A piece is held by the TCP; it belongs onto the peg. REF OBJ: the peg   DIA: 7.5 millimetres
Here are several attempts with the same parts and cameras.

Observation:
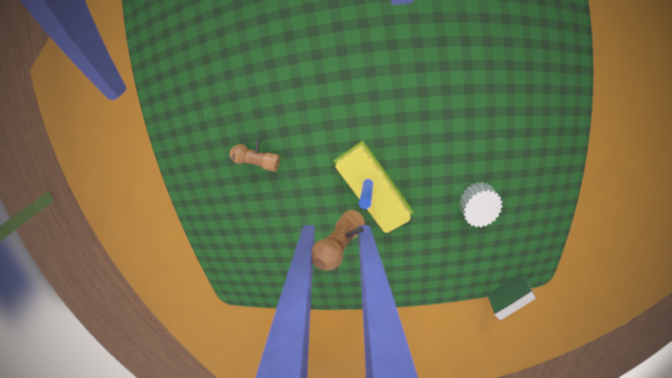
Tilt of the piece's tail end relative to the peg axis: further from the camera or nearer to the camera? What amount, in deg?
Further, 8.3 degrees
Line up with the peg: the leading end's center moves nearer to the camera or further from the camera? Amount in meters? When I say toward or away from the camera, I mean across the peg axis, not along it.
Nearer, 0.002 m
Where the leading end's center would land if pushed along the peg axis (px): [357, 204]
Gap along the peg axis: 0.019 m

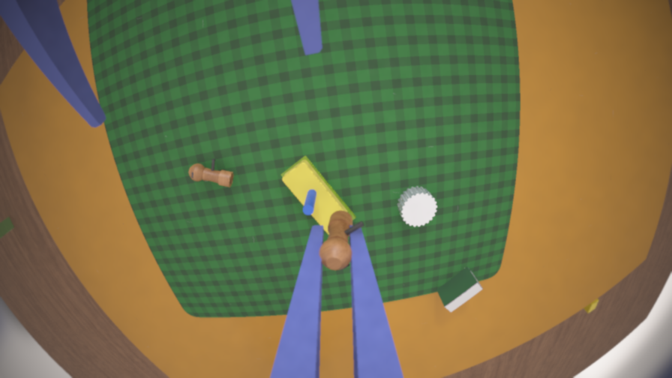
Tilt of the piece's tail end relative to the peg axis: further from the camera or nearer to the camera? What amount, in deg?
Further, 4.3 degrees
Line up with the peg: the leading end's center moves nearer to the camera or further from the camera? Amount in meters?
Further, 0.013 m
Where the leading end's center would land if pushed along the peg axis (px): [340, 196]
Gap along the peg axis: 0.038 m

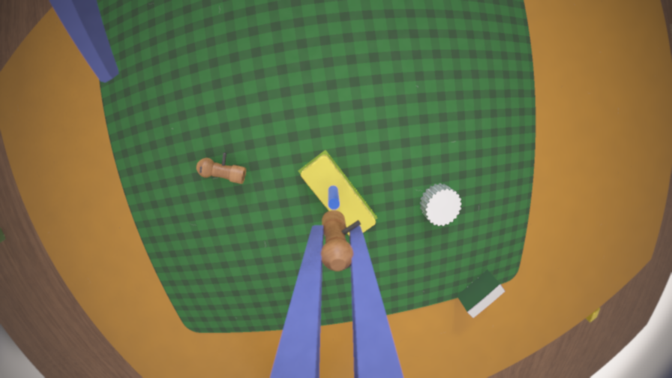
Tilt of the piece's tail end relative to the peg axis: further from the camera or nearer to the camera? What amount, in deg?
Further, 9.3 degrees
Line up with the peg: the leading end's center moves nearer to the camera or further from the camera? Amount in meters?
Nearer, 0.001 m
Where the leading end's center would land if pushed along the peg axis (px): [332, 206]
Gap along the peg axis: 0.024 m

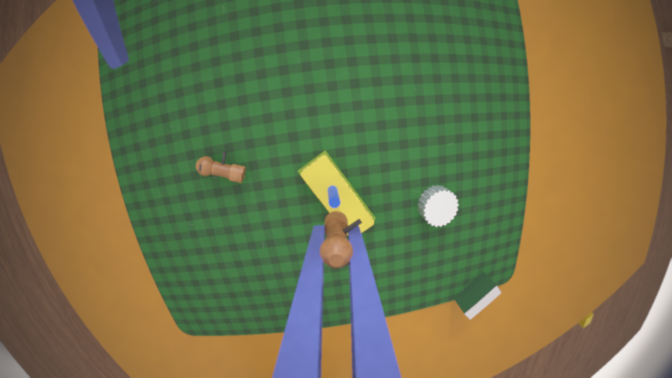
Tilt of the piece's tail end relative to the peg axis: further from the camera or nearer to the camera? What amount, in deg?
Further, 5.5 degrees
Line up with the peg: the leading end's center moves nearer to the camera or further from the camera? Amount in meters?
Nearer, 0.004 m
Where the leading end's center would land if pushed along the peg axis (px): [334, 208]
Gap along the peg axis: 0.025 m

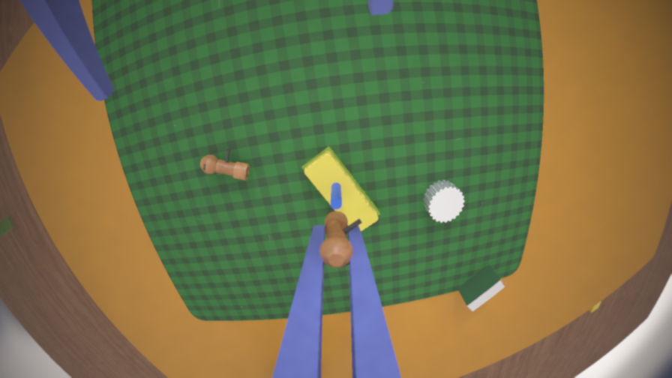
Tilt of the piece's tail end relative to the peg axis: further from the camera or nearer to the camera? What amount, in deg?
0.0 degrees
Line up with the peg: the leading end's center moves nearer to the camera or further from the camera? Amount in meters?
0.000 m
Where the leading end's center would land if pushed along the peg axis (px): [336, 204]
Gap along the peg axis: 0.025 m

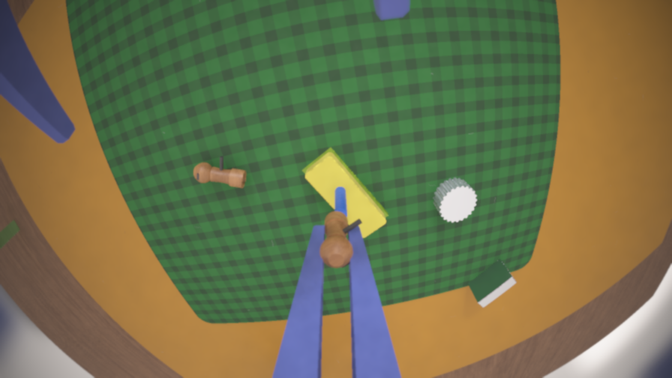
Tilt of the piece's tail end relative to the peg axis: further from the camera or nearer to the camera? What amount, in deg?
Nearer, 4.6 degrees
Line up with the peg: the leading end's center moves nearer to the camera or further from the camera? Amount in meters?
Further, 0.001 m
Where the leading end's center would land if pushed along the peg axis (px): [336, 213]
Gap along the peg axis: 0.010 m
